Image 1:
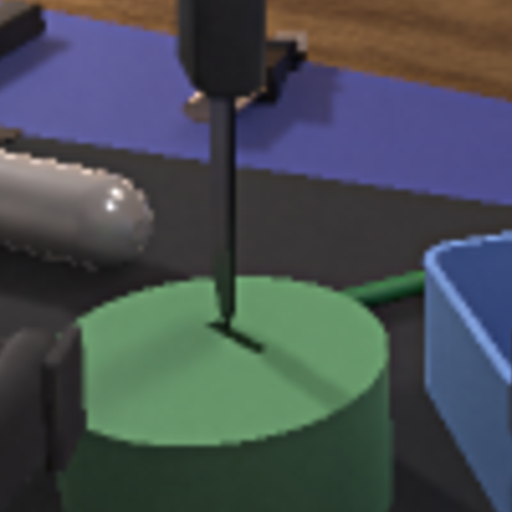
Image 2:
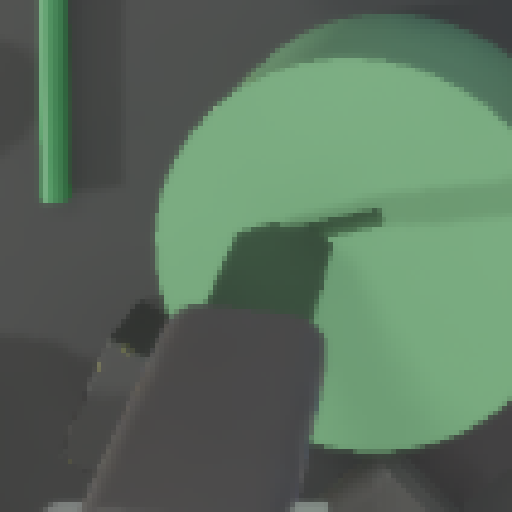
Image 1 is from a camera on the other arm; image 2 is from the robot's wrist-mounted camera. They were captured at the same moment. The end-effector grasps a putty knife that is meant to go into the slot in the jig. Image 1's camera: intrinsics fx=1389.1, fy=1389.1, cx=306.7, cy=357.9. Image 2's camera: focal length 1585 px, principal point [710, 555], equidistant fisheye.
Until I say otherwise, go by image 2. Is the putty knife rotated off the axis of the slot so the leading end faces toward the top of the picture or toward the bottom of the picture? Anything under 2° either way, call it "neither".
neither

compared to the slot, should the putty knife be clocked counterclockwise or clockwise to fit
counterclockwise

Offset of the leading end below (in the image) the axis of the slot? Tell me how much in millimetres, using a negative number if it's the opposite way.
-1

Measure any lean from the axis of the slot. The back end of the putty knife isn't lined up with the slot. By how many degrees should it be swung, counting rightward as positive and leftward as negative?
-7.5°
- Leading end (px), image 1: [224, 320]
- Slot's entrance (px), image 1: [236, 336]
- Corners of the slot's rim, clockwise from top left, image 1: [205, 325], [217, 320], [268, 348], [255, 353]
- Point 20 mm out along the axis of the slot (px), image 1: [227, 250]
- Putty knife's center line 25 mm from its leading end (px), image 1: [222, 219]
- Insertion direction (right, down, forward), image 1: [0.06, 0.87, 0.48]
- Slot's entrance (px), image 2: [331, 227]
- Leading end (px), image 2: [289, 226]
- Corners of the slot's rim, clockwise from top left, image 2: [279, 229], [379, 207], [384, 225], [285, 247]
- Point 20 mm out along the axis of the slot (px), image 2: [305, 270]
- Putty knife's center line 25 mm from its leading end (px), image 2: [272, 276]
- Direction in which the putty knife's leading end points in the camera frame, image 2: [-0.13, -0.50, 0.86]
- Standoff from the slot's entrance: 1 mm
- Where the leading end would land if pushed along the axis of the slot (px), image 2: [290, 225]
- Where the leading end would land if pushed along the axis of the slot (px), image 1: [224, 322]

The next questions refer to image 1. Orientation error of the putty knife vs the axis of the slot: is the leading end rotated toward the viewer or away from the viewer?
Away

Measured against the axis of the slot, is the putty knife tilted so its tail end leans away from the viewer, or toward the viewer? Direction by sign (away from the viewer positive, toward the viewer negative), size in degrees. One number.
-6.4

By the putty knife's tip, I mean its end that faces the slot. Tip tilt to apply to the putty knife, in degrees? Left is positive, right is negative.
-4.2°
